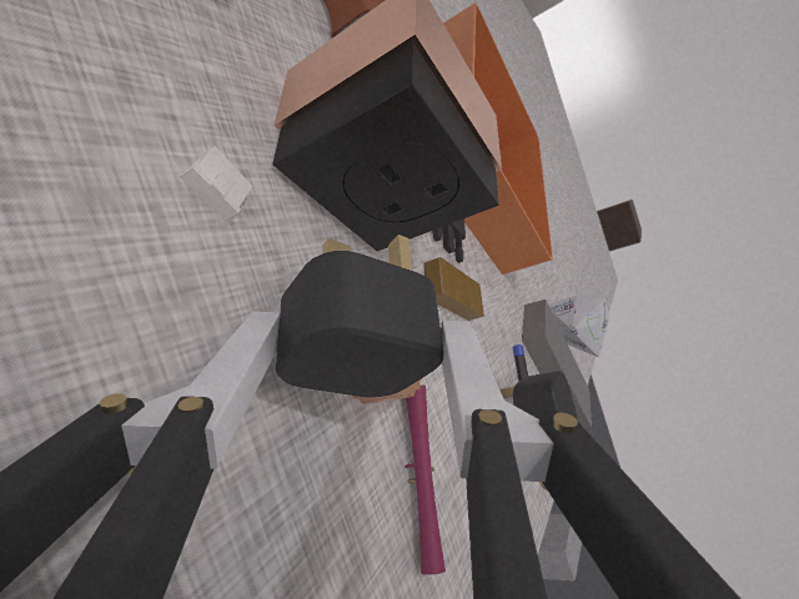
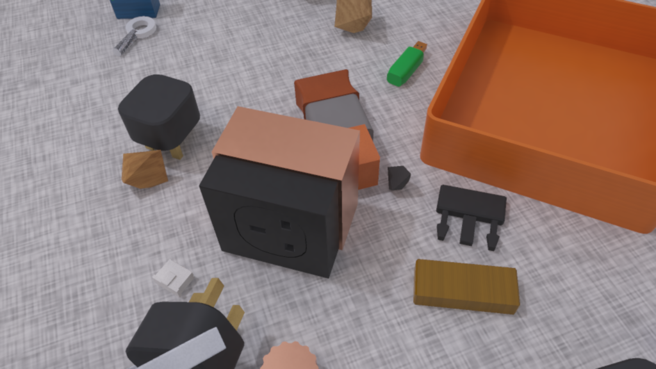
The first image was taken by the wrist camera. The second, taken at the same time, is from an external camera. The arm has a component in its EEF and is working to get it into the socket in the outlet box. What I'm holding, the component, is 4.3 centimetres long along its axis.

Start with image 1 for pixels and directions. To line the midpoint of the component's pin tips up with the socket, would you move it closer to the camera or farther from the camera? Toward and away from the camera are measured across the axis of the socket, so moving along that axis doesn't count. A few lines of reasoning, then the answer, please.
Image 1: leading end at (356, 250), socket at (400, 186)
Image 2: leading end at (213, 294), socket at (270, 233)
Let g be the gap along the axis, d the offset away from image 1's camera, and s the offset to the right in image 1
s ≈ -14.4 mm
In image 1 it looks 21.6 mm out along the axis: 0.73 g + 0.68 d + 0.04 s = 21.6
In image 2 it looks -14.0 mm across the axis (right is positive): 0.94 d + 0.35 s = -14.0
Solving: g = 39.3 mm, d = -9.5 mm
Final answer: Farther
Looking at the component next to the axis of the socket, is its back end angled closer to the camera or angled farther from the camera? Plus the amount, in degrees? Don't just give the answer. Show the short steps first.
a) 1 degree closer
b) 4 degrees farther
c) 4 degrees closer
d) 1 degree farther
If it were straight, the component would be seen about 55° from end-on
It's seen about 51° from end-on
Its back end leans 55 - 51 = 4° closer to the camera, so its leading end points farther from the camera
Final answer: c
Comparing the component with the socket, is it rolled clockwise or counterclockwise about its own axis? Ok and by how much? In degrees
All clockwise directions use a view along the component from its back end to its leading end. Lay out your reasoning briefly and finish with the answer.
Across its leading end, its midline runs from (325, 240) to (385, 260)
Matched to the socket, that would run from (333, 233) to (377, 266)
So it's rolled about 22° counterclockwise
Final answer: Counterclockwise, 22 degrees
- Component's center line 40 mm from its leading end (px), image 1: (360, 359)
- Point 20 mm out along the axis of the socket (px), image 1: (399, 226)
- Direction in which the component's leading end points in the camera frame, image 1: [-0.08, -0.84, 0.53]
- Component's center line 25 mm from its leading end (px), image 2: (191, 338)
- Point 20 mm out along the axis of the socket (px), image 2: (256, 264)
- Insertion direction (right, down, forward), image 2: [0.29, -0.76, 0.58]
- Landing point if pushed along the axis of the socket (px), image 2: (243, 231)
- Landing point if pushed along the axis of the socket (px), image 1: (364, 165)
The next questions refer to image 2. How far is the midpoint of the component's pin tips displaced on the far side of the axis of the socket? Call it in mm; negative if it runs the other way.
+10.6
